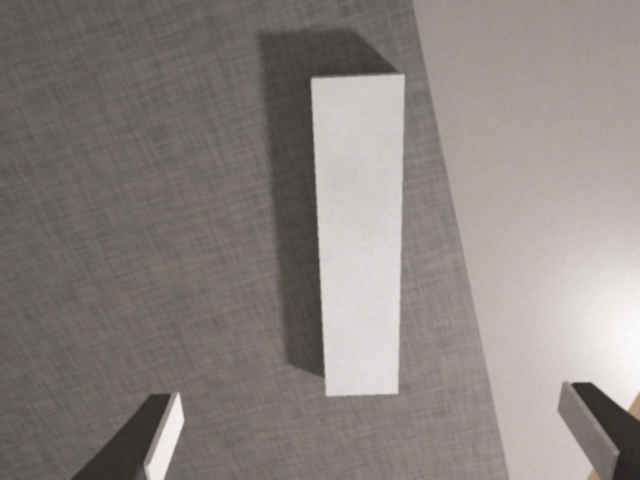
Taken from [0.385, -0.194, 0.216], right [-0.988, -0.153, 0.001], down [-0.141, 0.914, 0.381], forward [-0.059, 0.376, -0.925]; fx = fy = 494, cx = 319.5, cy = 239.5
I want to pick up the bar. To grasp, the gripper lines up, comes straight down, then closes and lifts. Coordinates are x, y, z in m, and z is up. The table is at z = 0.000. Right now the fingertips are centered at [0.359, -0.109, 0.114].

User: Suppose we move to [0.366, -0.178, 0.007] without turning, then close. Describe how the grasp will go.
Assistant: It's held firmly, and lifts cleanly.

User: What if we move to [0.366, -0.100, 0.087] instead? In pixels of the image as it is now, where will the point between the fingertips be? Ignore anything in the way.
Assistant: [335, 364]

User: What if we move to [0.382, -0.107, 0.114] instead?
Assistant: [282, 398]
